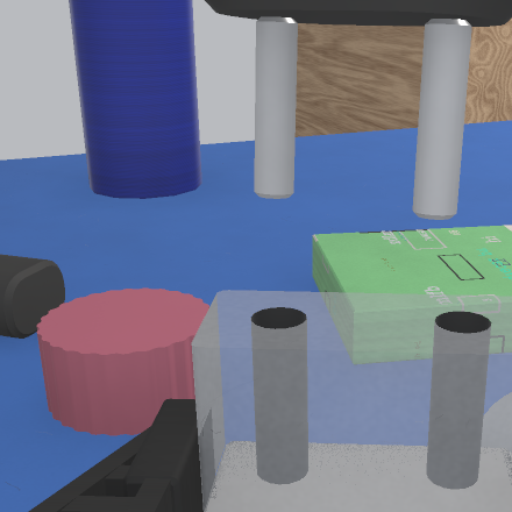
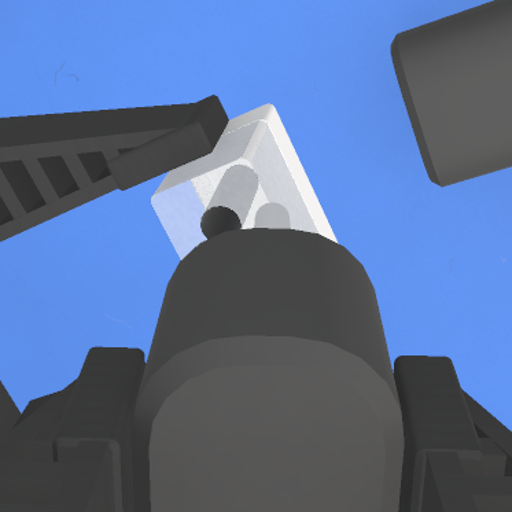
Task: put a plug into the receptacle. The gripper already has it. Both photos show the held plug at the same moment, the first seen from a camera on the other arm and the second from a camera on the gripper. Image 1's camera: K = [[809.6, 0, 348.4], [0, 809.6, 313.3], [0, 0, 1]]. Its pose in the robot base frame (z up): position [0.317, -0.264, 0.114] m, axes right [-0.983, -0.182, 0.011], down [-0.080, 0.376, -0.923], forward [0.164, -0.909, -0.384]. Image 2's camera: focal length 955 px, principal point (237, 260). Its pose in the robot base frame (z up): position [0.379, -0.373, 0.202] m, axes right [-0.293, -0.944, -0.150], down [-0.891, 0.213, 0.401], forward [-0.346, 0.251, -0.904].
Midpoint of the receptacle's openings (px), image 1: (370, 319)
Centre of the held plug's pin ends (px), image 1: (350, 206)
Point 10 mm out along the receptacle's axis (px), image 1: (372, 226)
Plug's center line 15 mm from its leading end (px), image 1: (356, 56)
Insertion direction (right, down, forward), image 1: [-0.01, 0.92, 0.38]
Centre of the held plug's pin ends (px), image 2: (270, 286)
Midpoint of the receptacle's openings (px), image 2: (250, 283)
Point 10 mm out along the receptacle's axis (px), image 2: (239, 314)
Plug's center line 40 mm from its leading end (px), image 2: (266, 467)
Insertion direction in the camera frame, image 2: [0.15, -0.40, 0.90]
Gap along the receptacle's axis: 0.0105 m
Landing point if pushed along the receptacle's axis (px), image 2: (279, 254)
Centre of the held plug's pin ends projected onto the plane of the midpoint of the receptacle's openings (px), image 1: (349, 298)
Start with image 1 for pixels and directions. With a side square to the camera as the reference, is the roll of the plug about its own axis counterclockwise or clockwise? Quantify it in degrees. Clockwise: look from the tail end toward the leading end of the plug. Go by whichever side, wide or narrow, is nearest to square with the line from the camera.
Clockwise, 27°
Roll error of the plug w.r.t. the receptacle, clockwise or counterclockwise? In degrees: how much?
Clockwise, 26°
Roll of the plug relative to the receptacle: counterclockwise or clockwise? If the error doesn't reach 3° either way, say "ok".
Clockwise
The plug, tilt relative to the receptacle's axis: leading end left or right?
Left
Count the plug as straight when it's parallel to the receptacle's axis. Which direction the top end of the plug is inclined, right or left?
It is inclined to the right.
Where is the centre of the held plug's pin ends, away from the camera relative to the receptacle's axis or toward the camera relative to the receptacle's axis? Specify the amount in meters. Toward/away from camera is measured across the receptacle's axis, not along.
Away, 0.0058 m
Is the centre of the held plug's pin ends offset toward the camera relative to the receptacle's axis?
No
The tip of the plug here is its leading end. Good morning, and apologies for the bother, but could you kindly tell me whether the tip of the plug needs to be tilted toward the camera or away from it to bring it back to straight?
Away
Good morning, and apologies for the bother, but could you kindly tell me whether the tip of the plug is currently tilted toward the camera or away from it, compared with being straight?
Toward
